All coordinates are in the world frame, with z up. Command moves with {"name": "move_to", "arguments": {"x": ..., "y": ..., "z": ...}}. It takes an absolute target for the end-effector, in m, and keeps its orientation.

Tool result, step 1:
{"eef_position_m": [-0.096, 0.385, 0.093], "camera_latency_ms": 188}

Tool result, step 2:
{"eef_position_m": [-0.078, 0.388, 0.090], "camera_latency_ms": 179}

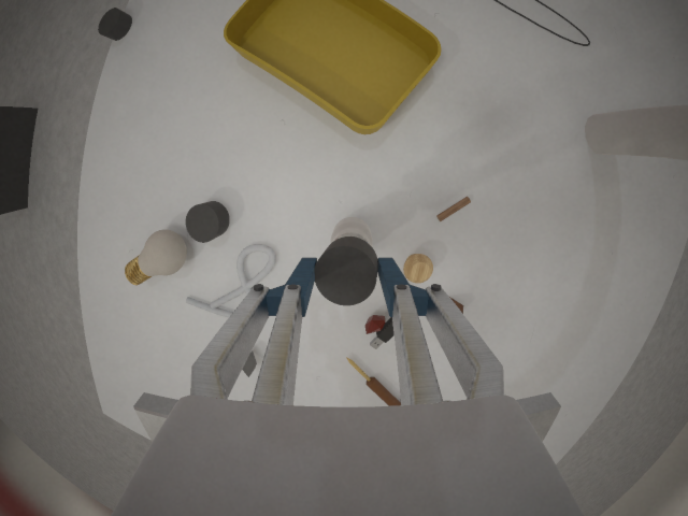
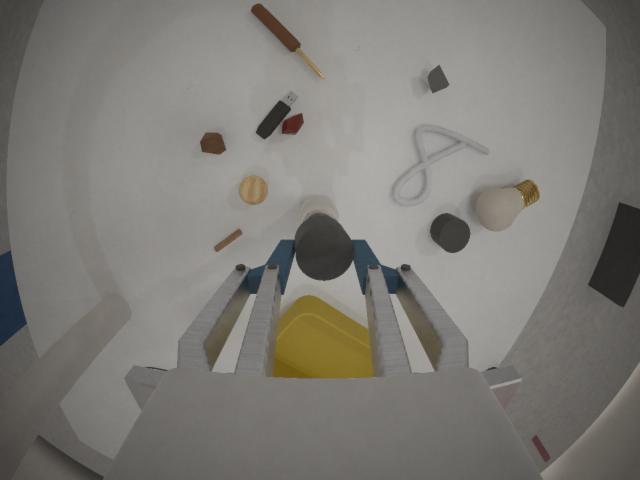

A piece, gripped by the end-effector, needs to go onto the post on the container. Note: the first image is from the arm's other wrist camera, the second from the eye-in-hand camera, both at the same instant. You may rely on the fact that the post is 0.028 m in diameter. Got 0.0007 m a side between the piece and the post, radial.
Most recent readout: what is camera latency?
179 ms
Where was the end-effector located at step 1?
[-0.096, 0.385, 0.093]
